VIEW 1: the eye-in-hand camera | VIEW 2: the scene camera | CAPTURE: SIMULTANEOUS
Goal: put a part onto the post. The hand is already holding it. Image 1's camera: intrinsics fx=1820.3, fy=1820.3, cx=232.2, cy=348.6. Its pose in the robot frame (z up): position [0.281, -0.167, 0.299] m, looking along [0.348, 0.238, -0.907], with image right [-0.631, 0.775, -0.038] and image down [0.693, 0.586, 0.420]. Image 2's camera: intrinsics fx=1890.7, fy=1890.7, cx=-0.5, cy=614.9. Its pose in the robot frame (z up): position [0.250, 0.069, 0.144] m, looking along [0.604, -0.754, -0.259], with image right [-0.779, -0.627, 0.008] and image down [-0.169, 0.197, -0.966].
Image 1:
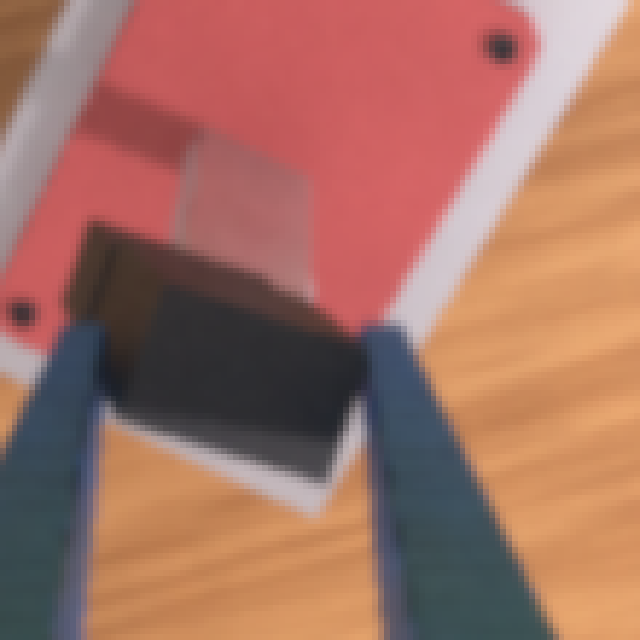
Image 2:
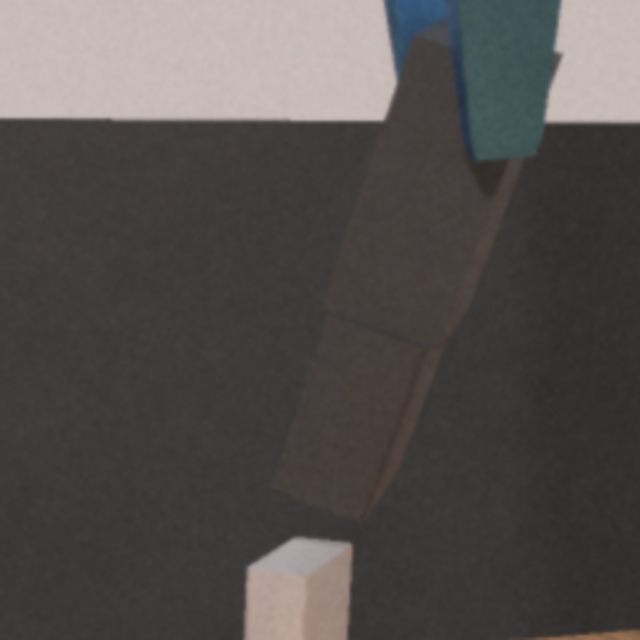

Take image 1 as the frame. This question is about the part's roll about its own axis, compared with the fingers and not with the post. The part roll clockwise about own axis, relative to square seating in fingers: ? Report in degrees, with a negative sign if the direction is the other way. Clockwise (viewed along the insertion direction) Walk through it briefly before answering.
Across its leading end, its midline runs from (147, 336) to (179, 246)
Square in the fingers, that would run from (163, 338) to (162, 244)
So it's rolled about 20° clockwise
Final answer: +20

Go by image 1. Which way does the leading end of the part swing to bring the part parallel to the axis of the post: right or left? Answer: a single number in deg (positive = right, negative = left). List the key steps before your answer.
Leading end at (163, 291)
50 mm back along its center line: (245, 382)
If it were straight, that would be at (123, 501)
The difference has a component of 103.6 px right
At about 10.85 px/mm, that's 103.6 / 10.85 = 9.5 mm
Its rear end leans asin(9.5 / 50) = 11° that way, so its leading end points left
Final answer: +11

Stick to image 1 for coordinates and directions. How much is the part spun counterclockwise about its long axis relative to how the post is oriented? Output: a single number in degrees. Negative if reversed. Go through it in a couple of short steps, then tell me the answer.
Across its leading end, its midline runs from (147, 336) to (179, 246)
Matched to the post, that would run from (143, 334) to (183, 248)
So it's rolled about 6° counterclockwise
Final answer: +6

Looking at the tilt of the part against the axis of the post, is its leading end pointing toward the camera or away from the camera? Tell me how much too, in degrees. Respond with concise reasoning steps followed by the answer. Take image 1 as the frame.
Leading end at (163, 291)
50 mm back along its center line: (245, 382)
If it were straight, that would be at (123, 501)
The difference has a component of 121.3 px toward the camera
At about 9.59 px/mm, that's 121.3 / 9.59 = 12.6 mm
Its rear end leans asin(12.6 / 50) = 15° that way, so its leading end points away from the camera
Final answer: Away, 15°

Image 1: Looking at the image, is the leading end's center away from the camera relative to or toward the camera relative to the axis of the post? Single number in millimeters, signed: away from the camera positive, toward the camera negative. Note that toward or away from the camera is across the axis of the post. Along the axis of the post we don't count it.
-4.0

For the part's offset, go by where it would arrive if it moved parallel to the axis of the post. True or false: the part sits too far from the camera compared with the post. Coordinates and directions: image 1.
False
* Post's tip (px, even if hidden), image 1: (235, 307)
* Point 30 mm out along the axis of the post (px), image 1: (225, 418)
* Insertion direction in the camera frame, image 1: [0.04, -0.42, 0.91]
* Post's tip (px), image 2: (301, 555)
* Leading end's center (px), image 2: (336, 478)
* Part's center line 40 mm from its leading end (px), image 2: (454, 148)
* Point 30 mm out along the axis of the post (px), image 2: (314, 290)
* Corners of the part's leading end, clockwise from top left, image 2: (313, 435), (399, 467), (362, 525), (268, 490)
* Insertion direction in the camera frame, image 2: [-0.01, 0.97, 0.26]
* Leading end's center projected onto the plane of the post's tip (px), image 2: (333, 540)
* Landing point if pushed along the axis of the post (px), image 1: (167, 267)
